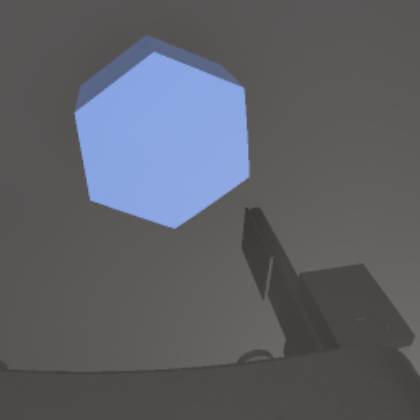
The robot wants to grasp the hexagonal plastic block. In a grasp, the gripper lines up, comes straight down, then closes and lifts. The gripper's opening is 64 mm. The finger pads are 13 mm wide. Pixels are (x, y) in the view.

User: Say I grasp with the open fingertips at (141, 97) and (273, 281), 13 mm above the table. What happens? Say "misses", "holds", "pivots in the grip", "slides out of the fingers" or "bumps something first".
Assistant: bumps something first
